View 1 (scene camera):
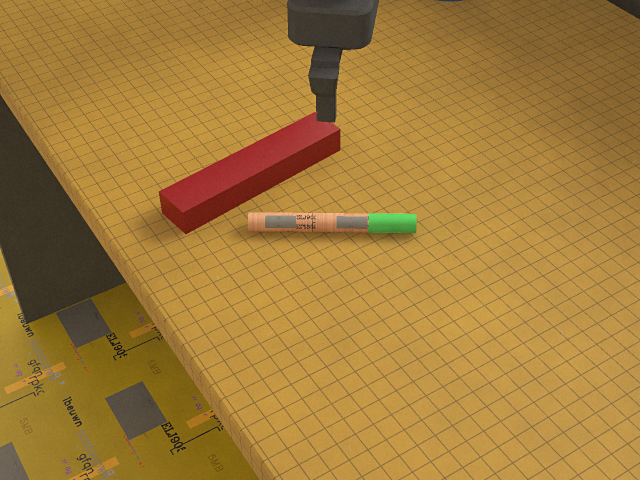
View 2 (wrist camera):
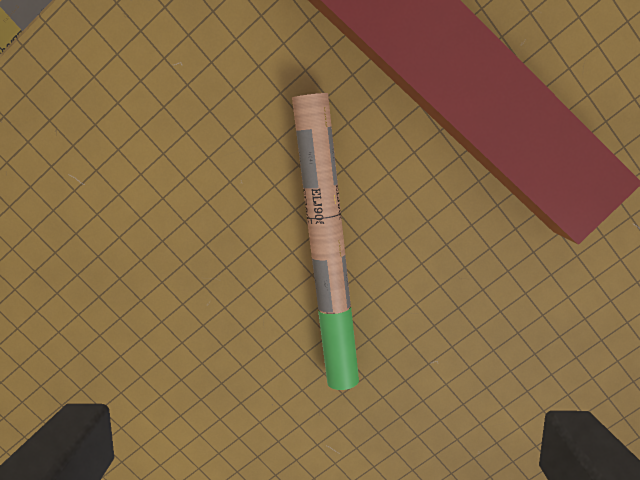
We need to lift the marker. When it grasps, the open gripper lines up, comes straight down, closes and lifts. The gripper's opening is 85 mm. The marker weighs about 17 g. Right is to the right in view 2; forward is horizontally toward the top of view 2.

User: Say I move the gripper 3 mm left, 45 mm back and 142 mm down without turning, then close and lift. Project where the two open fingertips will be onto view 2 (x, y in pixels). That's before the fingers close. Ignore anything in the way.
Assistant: (235, 337) and (406, 339)

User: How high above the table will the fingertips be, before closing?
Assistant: 7 mm

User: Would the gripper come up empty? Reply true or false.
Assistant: false
